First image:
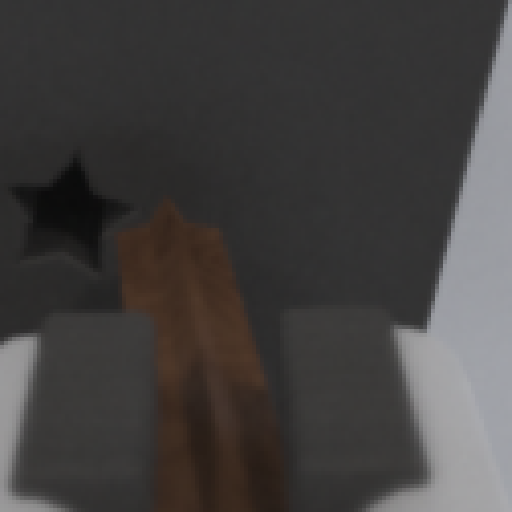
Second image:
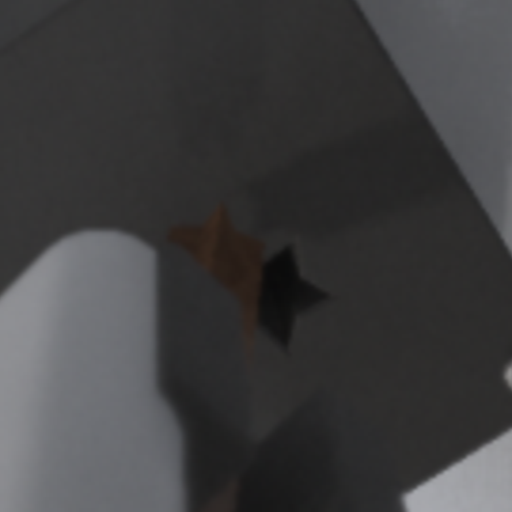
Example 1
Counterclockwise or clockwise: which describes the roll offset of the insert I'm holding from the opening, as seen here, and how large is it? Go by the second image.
Counterclockwise, 12°.
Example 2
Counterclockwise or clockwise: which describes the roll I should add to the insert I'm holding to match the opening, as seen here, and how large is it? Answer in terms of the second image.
Clockwise, 12°.
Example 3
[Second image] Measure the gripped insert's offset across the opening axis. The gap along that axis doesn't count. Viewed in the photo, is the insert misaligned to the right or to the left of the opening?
Left
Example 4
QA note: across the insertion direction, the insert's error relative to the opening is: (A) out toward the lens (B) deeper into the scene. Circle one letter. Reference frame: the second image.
A
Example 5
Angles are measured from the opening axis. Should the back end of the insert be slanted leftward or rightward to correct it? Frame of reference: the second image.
It should be slanted rightward.
